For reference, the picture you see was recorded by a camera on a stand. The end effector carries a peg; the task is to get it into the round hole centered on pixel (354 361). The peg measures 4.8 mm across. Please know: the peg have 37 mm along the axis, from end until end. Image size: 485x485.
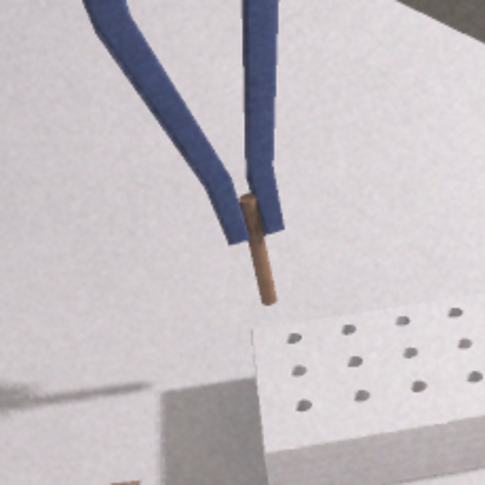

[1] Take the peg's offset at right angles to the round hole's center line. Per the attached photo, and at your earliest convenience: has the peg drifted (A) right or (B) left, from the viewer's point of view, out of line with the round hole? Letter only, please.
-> B

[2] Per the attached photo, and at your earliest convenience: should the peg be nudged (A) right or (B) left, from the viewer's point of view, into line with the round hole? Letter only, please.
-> A

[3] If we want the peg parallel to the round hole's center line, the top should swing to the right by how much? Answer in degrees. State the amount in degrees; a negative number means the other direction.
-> 3

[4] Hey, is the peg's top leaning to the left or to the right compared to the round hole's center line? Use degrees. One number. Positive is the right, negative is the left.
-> -3

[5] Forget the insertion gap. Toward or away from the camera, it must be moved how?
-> Toward the camera

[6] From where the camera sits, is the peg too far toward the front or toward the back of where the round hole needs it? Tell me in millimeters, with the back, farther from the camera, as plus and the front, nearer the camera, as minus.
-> +27.0 mm

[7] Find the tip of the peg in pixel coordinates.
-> (269, 300)

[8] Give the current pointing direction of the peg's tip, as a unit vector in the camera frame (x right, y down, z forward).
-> [0.07, 0.85, 0.52]

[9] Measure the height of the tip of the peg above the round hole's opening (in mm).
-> 6.7 mm

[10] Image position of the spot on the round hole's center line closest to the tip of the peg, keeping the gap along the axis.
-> (351, 342)

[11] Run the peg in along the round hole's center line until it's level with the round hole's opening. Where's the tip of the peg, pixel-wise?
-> (272, 319)

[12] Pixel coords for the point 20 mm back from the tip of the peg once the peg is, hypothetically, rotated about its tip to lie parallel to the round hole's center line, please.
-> (261, 244)

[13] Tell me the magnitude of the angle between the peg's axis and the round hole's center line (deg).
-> 3 degrees
